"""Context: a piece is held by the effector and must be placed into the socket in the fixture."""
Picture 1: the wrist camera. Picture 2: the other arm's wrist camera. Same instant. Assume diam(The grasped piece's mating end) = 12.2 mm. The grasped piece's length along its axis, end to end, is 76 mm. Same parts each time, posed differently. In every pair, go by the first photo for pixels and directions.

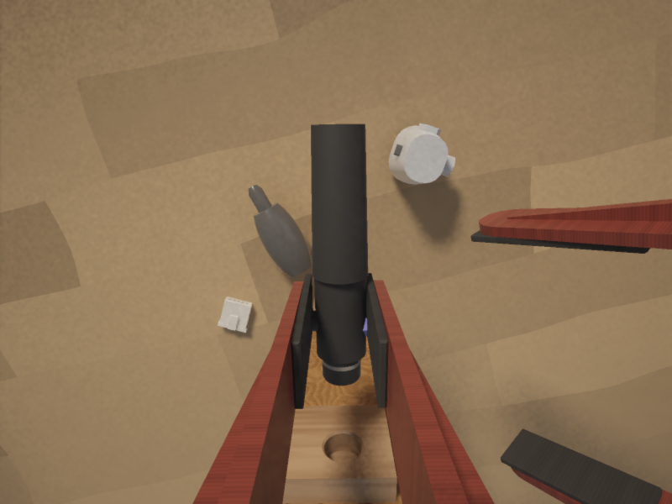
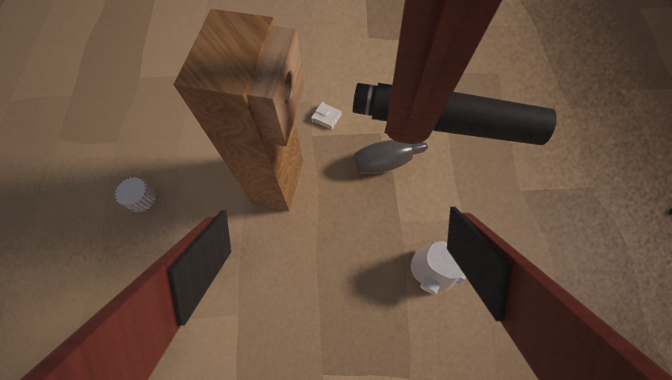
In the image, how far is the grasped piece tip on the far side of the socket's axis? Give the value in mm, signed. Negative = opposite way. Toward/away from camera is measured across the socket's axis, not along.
0.0
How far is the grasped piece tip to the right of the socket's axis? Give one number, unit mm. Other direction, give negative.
0.0
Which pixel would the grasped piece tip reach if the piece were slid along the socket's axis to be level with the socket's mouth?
[342, 445]

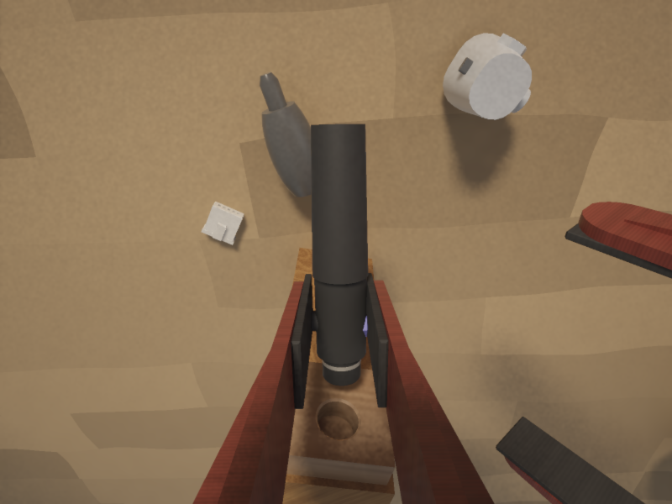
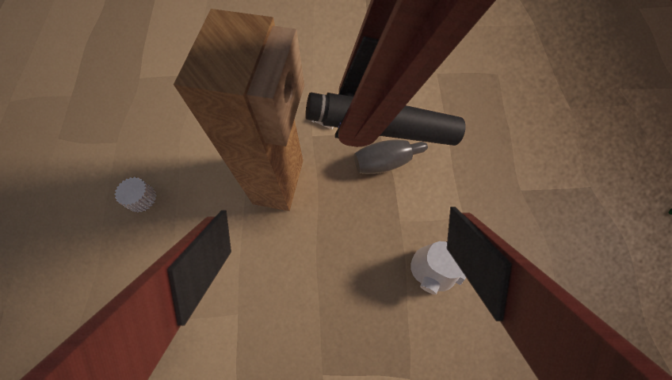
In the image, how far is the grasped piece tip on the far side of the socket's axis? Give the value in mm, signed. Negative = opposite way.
+10.4
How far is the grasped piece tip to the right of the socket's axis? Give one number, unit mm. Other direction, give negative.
-2.7
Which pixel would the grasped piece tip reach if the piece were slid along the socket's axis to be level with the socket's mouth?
[337, 388]

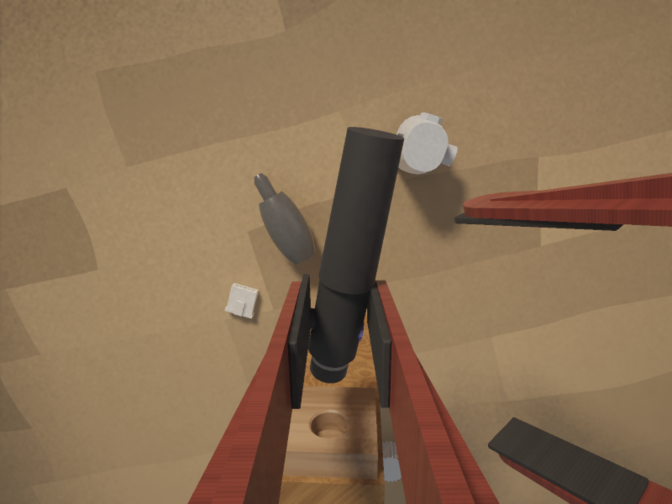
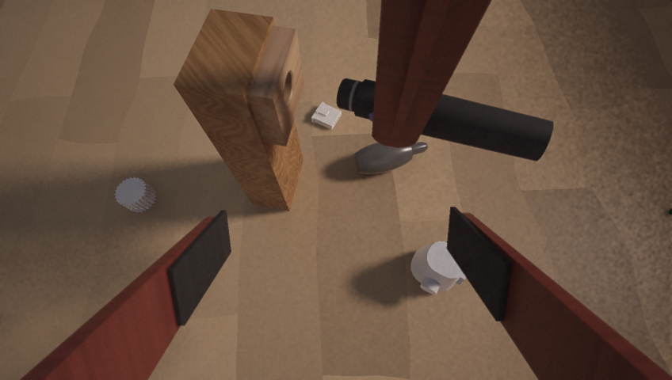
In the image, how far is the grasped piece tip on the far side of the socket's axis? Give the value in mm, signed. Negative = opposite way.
-2.1
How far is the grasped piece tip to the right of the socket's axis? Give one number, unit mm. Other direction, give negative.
+0.1
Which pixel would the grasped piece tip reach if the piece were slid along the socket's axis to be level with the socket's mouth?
[329, 427]
